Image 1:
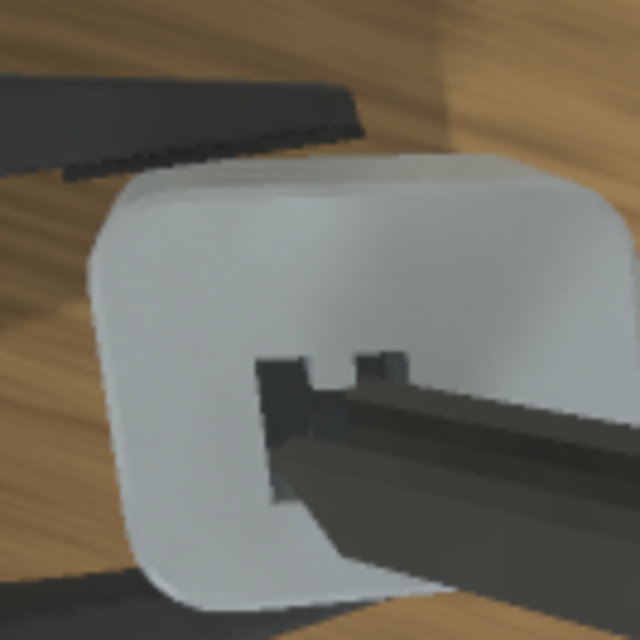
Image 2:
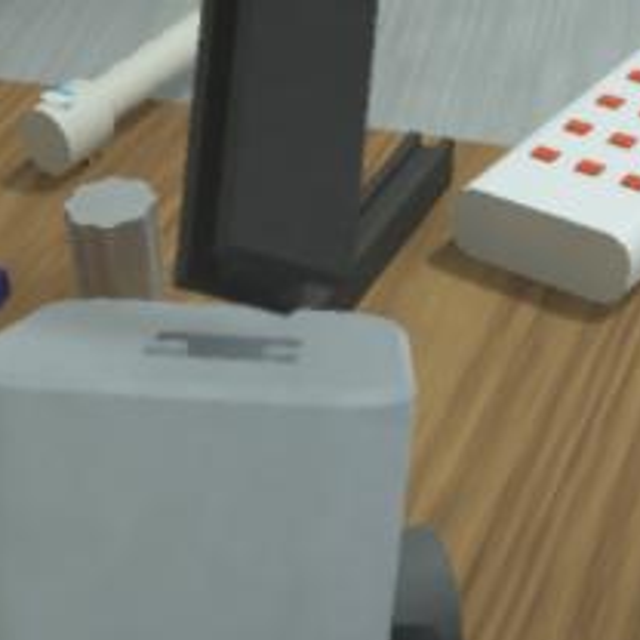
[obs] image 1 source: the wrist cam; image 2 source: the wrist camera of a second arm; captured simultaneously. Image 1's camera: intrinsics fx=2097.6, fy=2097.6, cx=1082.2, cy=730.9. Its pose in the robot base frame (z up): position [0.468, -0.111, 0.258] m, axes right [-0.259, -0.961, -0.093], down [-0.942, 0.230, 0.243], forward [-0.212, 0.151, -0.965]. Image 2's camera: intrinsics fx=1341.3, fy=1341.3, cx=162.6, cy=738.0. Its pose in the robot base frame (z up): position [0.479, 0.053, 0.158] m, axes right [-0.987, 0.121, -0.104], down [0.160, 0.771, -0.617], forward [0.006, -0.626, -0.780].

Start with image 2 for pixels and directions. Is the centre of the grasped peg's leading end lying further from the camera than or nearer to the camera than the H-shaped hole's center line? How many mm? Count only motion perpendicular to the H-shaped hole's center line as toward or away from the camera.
further, 0.2 mm
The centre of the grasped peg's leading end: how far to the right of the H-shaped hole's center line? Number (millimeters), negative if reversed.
2.4
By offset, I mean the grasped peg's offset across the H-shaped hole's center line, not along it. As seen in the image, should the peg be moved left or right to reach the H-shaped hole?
Left
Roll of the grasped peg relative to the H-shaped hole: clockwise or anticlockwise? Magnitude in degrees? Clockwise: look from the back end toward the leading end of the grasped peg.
anticlockwise, 30°
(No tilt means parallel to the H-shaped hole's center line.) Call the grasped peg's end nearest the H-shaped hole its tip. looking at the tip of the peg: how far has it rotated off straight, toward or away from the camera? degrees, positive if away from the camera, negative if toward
-27°
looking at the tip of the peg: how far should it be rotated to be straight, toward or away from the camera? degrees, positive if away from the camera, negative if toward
+27°
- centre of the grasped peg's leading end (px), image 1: (352, 467)
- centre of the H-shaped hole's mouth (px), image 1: (340, 427)
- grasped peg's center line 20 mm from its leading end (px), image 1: (502, 502)
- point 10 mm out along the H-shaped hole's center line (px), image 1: (348, 448)
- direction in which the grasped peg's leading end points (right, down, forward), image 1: [-0.76, -0.20, 0.62]
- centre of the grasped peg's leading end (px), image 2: (259, 283)
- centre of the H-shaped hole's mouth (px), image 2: (224, 346)
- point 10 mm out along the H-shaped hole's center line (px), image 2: (232, 207)
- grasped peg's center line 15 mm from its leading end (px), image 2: (279, 88)
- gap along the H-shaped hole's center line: 4.7 mm
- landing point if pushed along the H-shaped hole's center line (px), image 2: (255, 347)
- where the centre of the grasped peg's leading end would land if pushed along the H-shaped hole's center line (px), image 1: (348, 456)
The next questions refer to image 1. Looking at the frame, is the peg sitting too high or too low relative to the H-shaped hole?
Too low
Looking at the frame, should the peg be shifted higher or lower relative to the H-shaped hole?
Higher
